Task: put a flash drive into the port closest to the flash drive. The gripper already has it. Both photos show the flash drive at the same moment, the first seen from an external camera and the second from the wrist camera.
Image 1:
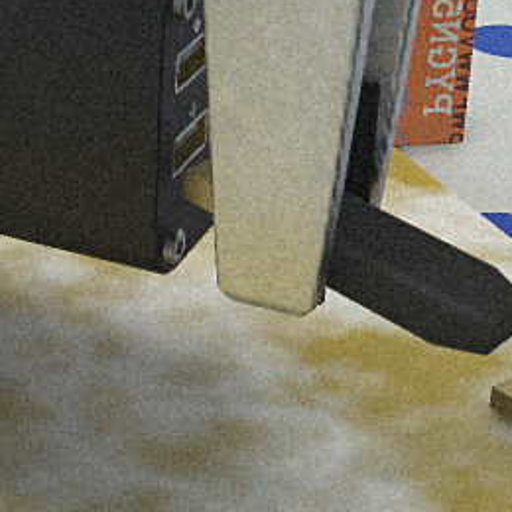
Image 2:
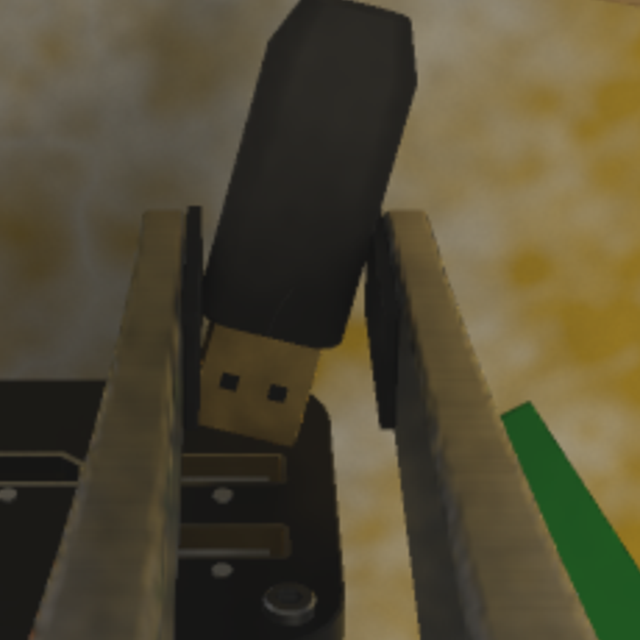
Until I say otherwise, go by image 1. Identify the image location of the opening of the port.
x=189, y=142
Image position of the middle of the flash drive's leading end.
x=206, y=170
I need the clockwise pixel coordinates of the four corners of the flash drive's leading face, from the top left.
x=184, y=169, x=233, y=144, x=228, y=170, x=179, y=196
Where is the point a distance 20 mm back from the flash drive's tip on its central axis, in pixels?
x=324, y=231
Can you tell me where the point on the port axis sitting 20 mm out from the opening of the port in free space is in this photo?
x=324, y=170
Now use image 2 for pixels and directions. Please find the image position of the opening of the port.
x=223, y=469
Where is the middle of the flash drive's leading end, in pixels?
x=239, y=427
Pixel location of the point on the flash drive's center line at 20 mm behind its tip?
x=287, y=256
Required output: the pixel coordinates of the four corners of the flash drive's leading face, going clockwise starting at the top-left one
x=185, y=406, x=292, y=432, x=294, y=449, x=185, y=423
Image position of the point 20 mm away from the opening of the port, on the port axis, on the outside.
x=222, y=303
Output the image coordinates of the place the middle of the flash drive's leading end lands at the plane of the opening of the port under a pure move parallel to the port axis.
x=239, y=454
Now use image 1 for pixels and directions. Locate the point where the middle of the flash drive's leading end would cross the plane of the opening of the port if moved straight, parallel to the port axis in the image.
x=184, y=165
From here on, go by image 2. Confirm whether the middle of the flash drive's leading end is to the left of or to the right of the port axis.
Right
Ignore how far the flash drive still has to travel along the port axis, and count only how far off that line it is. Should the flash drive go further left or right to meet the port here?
left
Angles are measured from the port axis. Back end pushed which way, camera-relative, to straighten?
Toward the camera.
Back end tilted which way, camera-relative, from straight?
Away from the camera.
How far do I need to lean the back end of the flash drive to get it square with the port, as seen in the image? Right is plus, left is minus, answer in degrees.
-15°
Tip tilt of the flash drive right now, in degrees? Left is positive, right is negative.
+15°
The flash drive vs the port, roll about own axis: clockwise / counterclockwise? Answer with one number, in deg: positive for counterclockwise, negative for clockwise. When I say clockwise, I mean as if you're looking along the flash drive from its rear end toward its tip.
0
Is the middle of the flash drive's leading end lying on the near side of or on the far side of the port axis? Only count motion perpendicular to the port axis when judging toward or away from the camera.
Far side
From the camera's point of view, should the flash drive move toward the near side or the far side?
Toward the near side.
